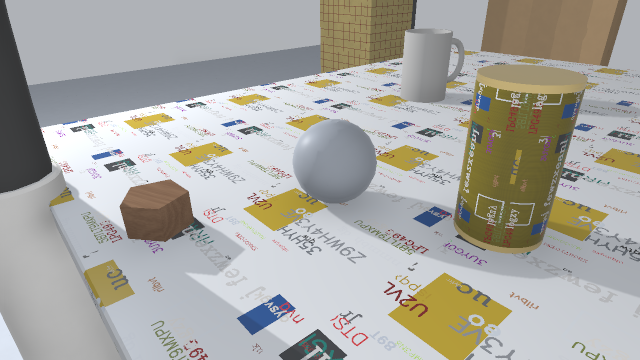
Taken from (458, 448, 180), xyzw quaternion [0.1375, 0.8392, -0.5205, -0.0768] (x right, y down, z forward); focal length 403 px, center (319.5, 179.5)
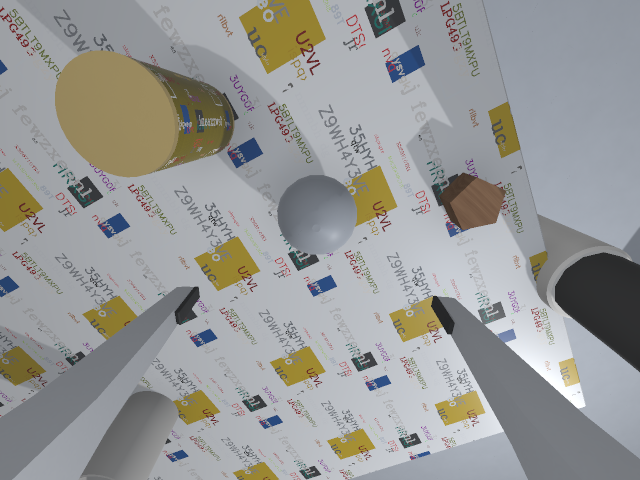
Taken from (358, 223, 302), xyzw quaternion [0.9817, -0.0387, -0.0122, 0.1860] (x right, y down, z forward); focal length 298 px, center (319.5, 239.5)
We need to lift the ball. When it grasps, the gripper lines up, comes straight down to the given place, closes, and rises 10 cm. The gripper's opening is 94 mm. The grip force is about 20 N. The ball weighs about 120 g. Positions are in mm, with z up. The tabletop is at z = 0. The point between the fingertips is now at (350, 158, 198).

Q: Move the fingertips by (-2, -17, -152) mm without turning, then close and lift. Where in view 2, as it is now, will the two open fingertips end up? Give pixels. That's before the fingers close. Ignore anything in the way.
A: (266, 218) and (370, 223)

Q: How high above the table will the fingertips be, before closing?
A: 46 mm

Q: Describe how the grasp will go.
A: It's held firmly, and lifts cleanly.
